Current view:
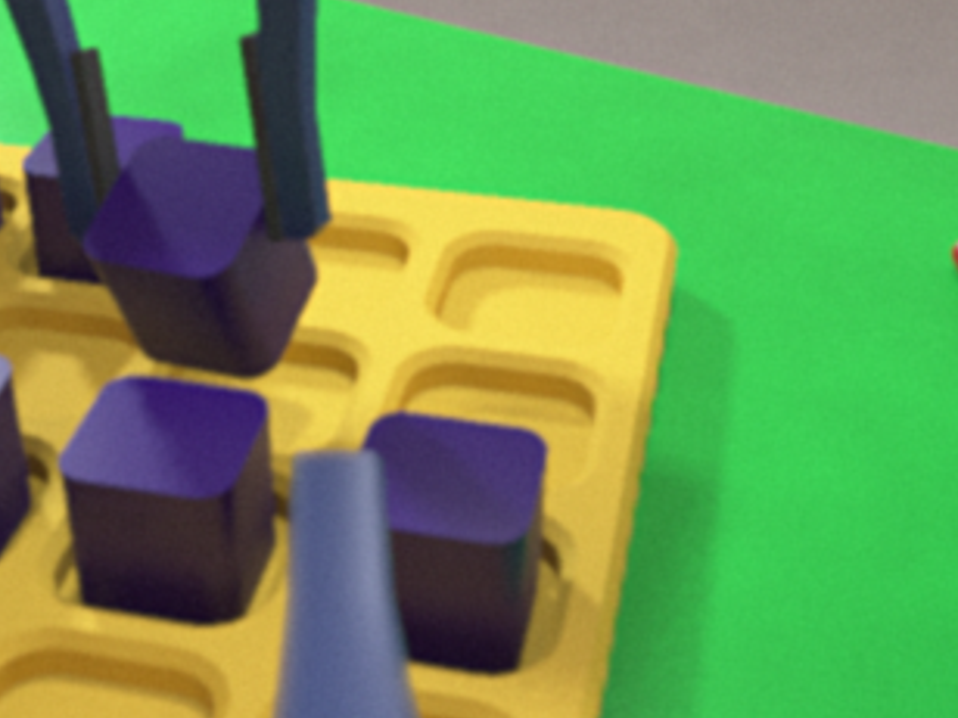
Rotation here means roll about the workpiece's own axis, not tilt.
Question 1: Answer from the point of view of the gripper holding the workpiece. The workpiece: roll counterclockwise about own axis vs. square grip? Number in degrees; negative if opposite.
-5.7
